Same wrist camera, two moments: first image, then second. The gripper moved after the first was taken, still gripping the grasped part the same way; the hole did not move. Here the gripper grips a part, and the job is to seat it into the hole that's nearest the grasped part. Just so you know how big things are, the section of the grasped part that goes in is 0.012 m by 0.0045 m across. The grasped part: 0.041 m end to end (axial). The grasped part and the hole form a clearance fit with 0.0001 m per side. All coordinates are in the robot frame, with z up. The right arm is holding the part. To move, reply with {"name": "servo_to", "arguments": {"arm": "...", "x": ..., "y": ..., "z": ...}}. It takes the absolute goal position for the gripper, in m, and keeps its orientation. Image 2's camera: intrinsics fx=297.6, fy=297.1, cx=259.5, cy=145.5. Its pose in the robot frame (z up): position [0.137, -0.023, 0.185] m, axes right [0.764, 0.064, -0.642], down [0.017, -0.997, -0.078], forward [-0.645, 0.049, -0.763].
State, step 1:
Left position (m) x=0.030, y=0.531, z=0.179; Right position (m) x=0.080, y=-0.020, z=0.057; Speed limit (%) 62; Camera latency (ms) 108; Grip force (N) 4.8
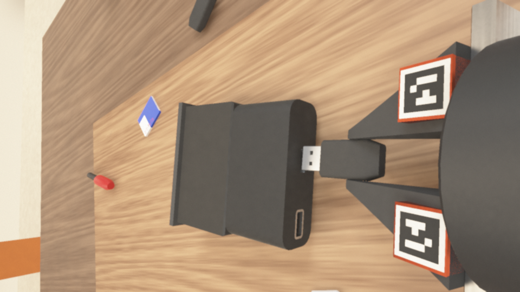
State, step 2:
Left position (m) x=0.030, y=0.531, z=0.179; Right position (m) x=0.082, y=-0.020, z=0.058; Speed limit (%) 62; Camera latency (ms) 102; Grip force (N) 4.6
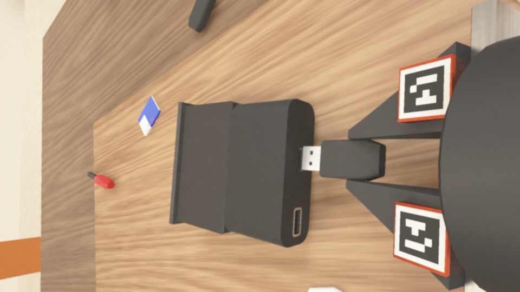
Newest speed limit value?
62%
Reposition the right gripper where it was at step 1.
{"name": "servo_to", "arguments": {"arm": "right", "x": 0.080, "y": -0.020, "z": 0.057}}
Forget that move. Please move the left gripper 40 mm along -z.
{"name": "servo_to", "arguments": {"arm": "left", "x": 0.030, "y": 0.531, "z": 0.139}}
